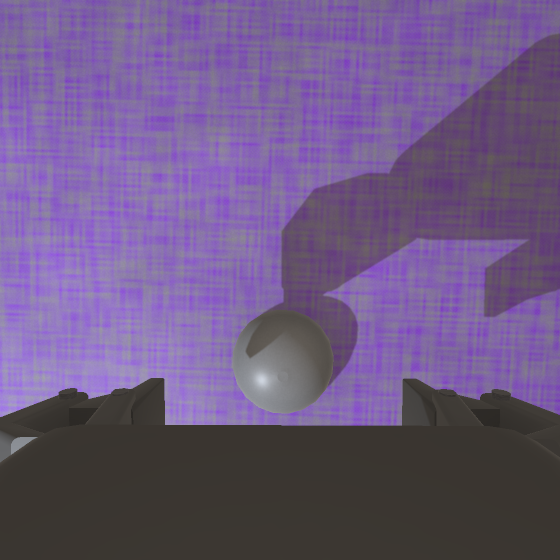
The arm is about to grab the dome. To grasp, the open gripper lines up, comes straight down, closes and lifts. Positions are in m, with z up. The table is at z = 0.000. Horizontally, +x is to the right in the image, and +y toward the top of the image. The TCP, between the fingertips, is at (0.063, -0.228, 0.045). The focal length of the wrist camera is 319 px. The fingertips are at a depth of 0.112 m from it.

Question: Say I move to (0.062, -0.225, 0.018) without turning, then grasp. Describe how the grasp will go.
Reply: It slips out of the fingers as they lift.

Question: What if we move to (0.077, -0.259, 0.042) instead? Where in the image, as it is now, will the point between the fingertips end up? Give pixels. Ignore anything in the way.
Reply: (319, 486)

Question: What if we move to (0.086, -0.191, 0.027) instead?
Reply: (341, 297)

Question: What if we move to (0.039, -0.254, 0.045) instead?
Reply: (214, 480)

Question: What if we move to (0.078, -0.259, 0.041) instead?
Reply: (322, 486)
